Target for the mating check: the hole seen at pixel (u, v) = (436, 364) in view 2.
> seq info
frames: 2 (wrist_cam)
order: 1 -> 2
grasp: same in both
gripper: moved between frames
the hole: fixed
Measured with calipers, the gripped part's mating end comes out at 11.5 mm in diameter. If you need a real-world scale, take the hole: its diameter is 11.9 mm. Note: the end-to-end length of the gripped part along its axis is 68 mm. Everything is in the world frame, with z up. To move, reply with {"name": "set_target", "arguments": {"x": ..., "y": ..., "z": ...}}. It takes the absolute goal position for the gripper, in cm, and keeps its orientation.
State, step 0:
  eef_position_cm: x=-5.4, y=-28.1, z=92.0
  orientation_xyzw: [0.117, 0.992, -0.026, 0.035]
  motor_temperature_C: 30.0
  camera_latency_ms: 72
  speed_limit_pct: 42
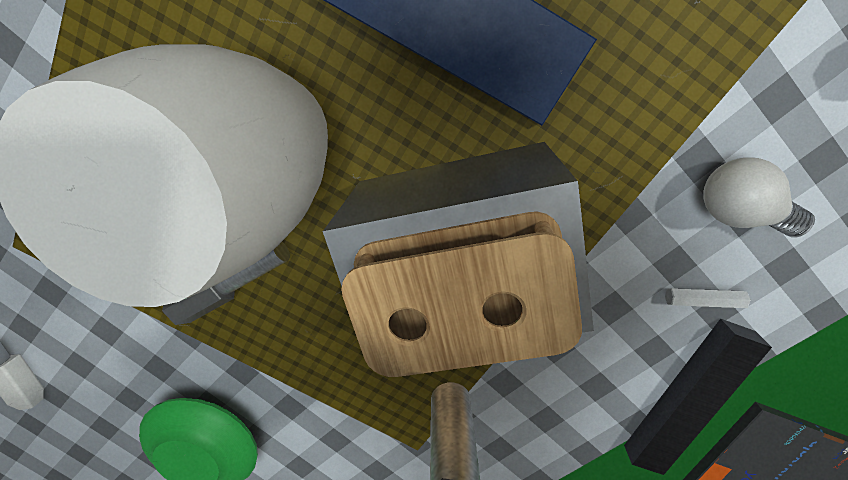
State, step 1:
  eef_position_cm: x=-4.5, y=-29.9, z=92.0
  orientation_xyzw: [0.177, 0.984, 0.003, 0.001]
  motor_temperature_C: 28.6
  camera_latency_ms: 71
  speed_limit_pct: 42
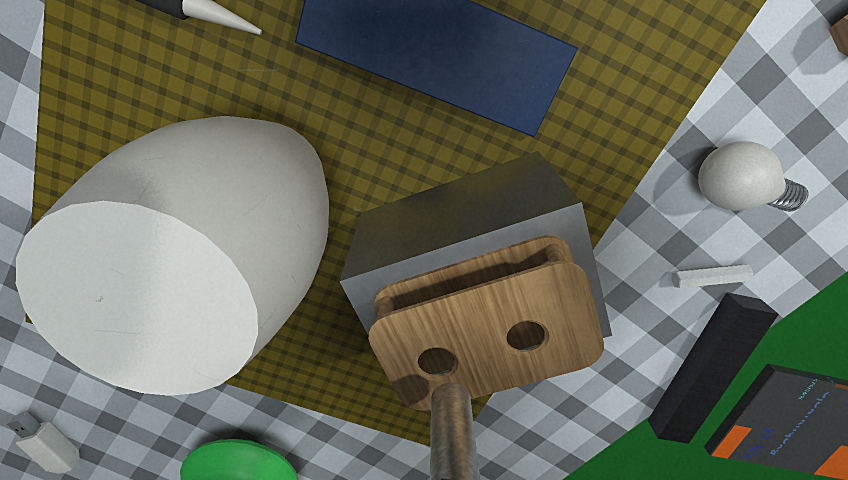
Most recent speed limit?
42%
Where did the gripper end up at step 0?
x=-5.4, y=-28.1, z=92.0
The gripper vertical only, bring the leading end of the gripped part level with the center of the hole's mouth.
{"name": "set_target", "arguments": {"x": -4.5, "y": -29.9, "z": 90.7}}
